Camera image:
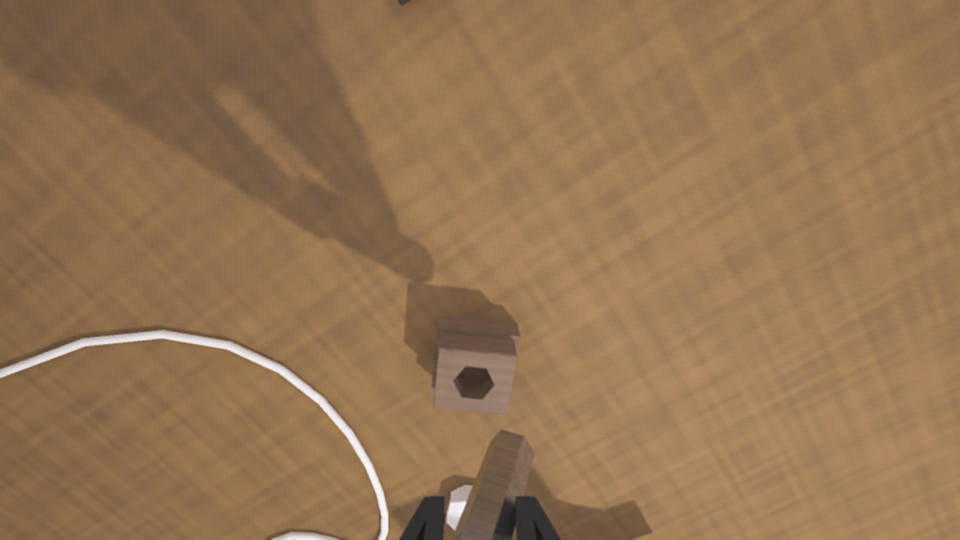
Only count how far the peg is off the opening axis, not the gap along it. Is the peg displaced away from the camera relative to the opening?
Yes
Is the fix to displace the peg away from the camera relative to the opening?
No
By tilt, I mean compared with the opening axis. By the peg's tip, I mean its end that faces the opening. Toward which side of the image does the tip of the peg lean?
Right
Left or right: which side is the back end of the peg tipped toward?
Left
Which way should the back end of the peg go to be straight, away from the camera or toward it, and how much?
Toward the camera, 8 degrees.
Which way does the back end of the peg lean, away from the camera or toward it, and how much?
Away from the camera, 8 degrees.
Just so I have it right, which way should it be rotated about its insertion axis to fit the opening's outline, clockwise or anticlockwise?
Clockwise
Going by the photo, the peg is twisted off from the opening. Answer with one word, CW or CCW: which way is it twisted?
CCW
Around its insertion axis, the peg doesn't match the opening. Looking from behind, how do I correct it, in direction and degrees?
Clockwise by 7°
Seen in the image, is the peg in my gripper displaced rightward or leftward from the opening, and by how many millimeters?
Rightward, 11.6 mm
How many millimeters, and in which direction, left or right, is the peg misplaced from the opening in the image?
11.6 mm, right
